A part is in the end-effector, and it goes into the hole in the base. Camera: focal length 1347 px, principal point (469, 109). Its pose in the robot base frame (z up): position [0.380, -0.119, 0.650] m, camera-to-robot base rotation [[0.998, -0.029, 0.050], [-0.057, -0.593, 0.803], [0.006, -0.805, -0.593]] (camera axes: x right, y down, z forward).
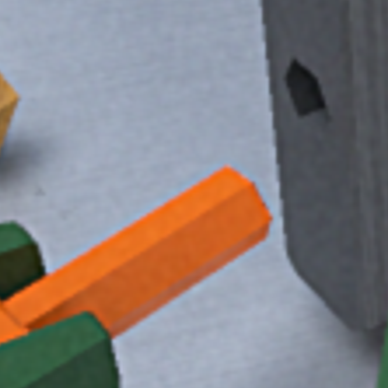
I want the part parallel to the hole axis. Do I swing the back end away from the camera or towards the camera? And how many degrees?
2 degrees away

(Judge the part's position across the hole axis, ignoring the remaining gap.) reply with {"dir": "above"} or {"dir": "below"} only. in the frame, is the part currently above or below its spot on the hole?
{"dir": "below"}

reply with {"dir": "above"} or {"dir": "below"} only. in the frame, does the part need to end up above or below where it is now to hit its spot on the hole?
{"dir": "above"}
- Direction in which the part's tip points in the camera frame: [0.72, -0.48, 0.51]
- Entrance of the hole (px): (307, 98)
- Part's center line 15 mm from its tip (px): (164, 254)
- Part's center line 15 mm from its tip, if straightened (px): (156, 241)

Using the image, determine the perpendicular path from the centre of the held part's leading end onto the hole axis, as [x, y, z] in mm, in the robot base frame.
[-0.2, 0.3, 13.6]

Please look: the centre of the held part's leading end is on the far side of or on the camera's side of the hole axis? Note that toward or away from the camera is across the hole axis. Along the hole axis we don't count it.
Far side

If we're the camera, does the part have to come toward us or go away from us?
toward us
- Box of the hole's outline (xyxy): [285, 59, 329, 136]
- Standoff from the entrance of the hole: 11 mm
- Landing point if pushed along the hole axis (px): (314, 171)

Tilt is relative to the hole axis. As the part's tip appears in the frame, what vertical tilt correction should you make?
Tip tilted down

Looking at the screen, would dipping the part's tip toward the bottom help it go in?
Yes

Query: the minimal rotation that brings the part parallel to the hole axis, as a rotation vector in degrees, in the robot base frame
[-3, 4, -7]
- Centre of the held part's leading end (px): (248, 200)

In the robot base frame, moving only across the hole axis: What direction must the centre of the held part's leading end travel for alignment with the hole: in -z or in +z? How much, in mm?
14 mm +z
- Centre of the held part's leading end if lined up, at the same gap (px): (239, 126)
